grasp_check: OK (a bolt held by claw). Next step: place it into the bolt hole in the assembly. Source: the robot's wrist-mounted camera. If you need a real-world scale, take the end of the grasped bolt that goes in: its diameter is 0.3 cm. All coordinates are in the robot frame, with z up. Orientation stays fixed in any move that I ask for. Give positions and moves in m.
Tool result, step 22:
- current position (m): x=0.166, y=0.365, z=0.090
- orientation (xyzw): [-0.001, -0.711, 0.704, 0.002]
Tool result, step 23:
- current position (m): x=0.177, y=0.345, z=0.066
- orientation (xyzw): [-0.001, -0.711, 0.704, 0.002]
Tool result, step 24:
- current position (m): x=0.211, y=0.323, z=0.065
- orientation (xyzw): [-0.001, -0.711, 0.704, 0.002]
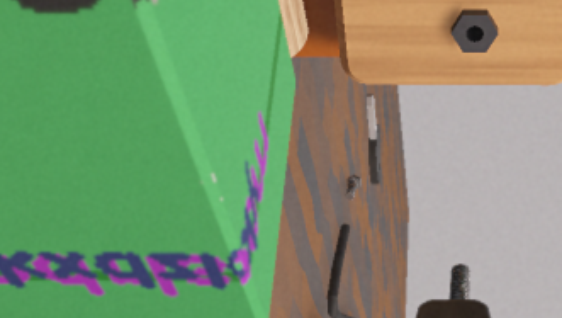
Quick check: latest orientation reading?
[-0.001, -0.711, 0.704, 0.002]
